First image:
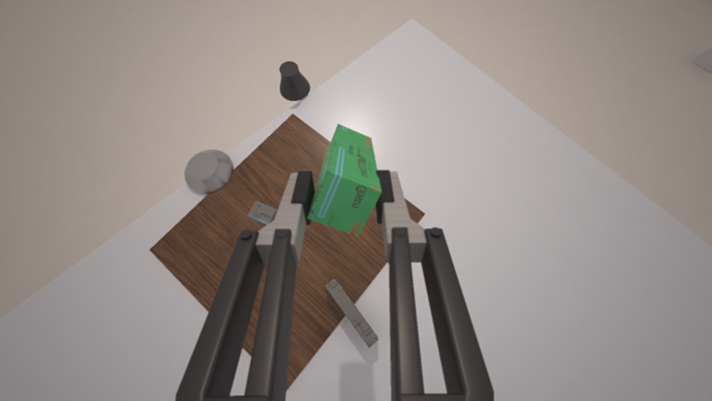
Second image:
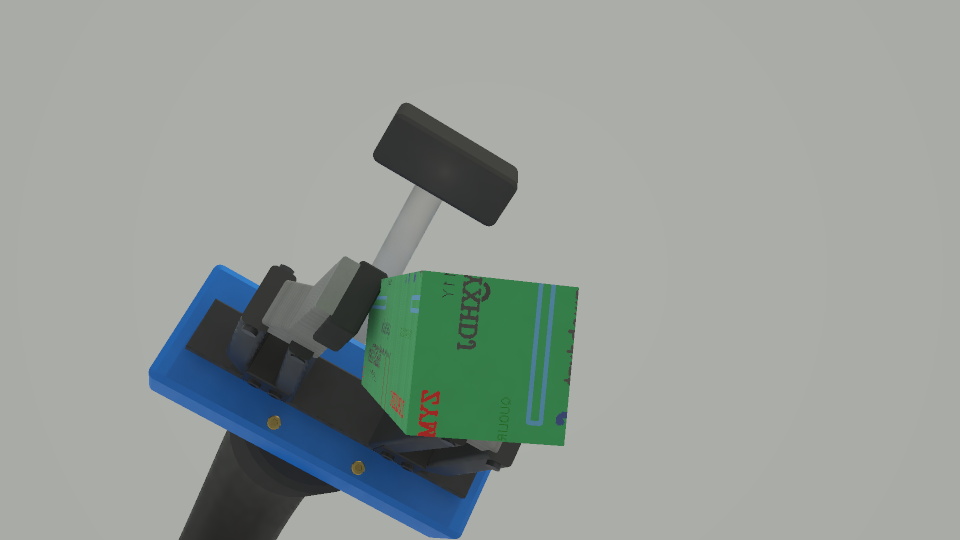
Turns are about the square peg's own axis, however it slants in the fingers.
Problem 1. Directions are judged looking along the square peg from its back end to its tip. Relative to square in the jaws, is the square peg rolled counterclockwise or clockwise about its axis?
Clockwise

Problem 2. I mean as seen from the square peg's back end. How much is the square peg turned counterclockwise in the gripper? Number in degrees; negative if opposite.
-24

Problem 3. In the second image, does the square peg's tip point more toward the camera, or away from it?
Toward

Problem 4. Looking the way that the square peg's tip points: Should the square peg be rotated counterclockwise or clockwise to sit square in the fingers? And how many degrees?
Counterclockwise, 24°
